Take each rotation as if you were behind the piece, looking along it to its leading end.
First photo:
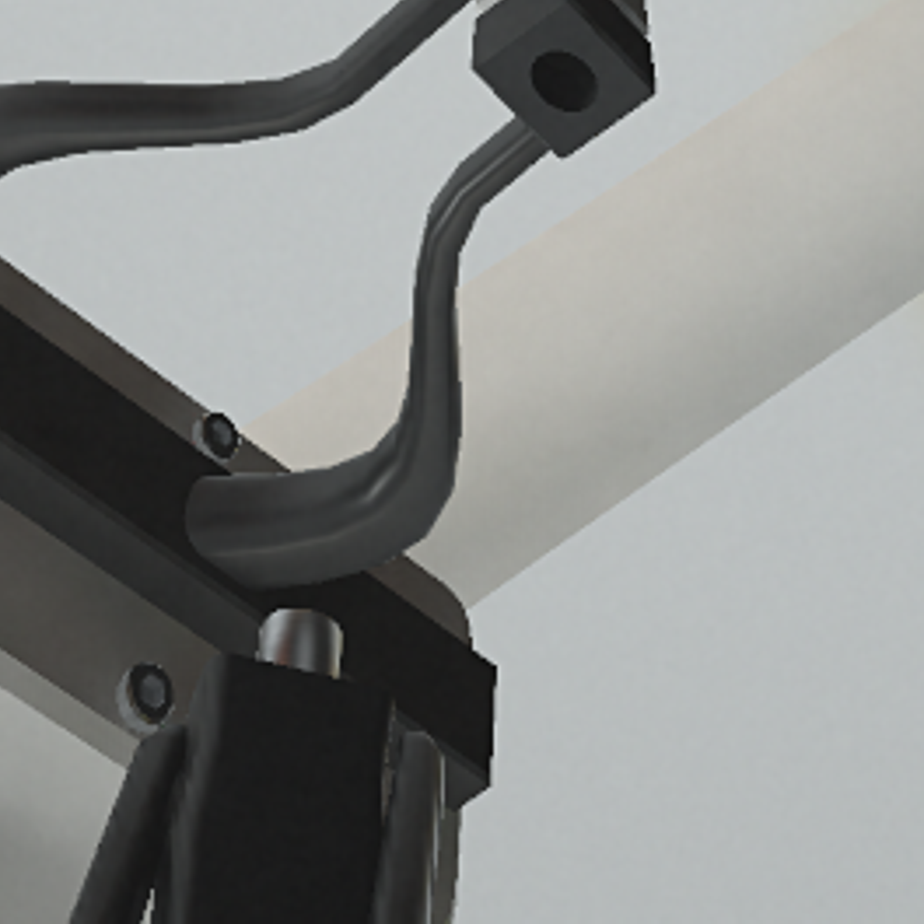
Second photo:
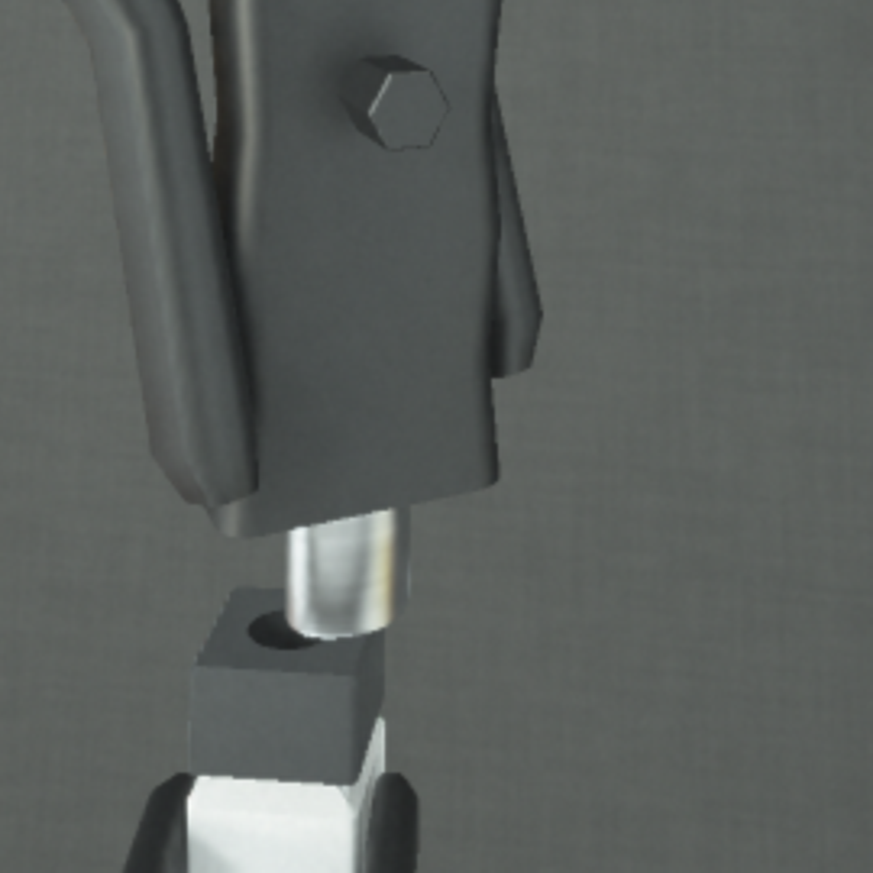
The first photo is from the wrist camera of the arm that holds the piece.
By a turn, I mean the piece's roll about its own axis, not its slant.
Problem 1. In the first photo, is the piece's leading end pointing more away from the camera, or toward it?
Away
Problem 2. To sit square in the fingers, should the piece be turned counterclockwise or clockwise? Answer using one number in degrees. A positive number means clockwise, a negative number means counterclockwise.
-19
